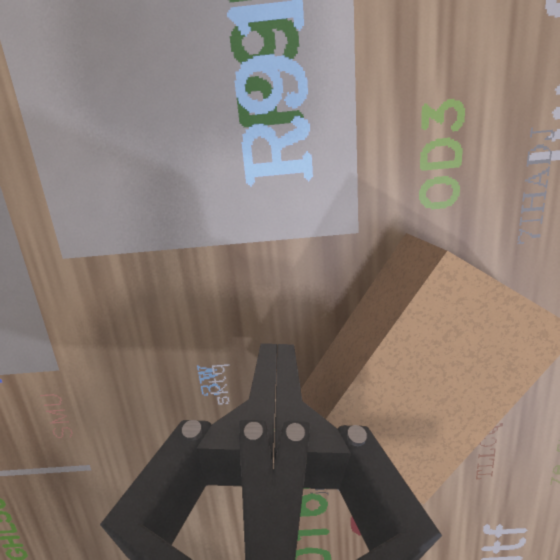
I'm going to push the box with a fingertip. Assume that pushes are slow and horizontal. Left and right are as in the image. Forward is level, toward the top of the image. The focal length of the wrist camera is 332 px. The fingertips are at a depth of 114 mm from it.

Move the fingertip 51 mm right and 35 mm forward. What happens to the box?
It slides, and turns clockwise by about 15° (seen from above).
